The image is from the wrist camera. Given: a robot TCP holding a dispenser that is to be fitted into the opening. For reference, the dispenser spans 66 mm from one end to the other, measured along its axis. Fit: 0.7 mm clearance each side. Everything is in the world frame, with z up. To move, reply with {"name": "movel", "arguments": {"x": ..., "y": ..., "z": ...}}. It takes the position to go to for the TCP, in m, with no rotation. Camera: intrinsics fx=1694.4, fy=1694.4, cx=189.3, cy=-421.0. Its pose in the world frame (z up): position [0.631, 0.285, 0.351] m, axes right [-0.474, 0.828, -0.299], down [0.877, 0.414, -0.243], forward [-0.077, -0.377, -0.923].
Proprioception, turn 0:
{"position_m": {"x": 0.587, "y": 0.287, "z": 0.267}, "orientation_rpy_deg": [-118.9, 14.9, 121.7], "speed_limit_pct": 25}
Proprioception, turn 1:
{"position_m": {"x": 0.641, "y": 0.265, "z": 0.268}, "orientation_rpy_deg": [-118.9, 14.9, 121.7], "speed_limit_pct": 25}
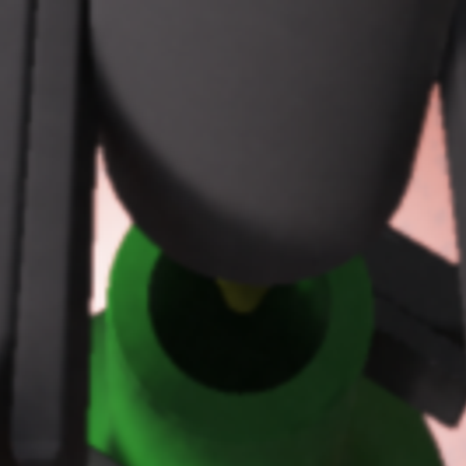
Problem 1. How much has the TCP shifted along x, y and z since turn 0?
{"x": 0.054, "y": -0.022, "z": 0.001}

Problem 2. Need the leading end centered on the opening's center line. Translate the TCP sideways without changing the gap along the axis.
{"name": "movel", "arguments": {"x": 0.641, "y": 0.265, "z": 0.268}}

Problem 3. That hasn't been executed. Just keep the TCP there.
{"name": "movel", "arguments": {"x": 0.641, "y": 0.265, "z": 0.268}}
